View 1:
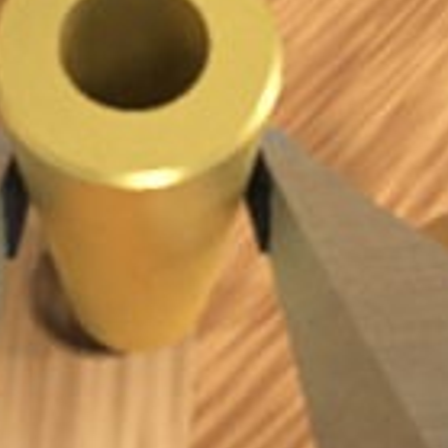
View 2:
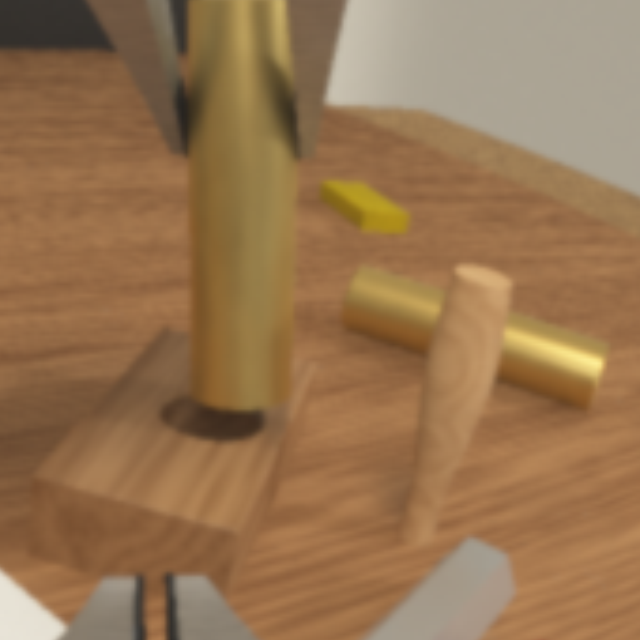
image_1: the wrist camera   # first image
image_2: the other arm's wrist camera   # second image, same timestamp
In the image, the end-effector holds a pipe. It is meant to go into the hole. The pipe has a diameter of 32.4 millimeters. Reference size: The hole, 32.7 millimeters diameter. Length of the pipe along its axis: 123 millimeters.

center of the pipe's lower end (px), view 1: (138, 285)
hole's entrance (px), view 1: (98, 286)
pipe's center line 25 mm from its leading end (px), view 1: (138, 260)
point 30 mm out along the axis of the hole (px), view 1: (113, 270)
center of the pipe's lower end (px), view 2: (240, 392)
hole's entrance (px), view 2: (210, 413)
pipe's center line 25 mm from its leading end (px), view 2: (241, 316)
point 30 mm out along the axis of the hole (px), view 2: (223, 329)
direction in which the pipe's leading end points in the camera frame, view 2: [0.01, 0.94, 0.34]
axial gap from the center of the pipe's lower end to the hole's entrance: 10.2 mm
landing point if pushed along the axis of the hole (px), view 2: (235, 420)
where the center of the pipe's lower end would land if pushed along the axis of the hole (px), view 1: (132, 290)
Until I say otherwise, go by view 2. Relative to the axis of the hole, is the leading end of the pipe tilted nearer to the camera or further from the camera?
nearer
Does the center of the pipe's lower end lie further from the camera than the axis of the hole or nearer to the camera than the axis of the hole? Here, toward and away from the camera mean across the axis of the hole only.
nearer
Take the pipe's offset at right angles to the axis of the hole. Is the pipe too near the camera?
Yes
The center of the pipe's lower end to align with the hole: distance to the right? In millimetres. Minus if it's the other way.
-8.2
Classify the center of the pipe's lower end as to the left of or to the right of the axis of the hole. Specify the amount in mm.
8.2 mm right
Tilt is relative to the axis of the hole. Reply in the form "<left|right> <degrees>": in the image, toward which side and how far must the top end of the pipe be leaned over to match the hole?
right 8
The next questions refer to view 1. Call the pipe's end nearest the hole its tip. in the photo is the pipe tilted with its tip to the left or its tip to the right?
right
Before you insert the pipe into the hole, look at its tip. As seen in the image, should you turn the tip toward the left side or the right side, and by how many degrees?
The left side, 9 degrees
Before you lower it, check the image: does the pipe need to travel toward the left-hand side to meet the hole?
Yes
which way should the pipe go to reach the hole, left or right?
left
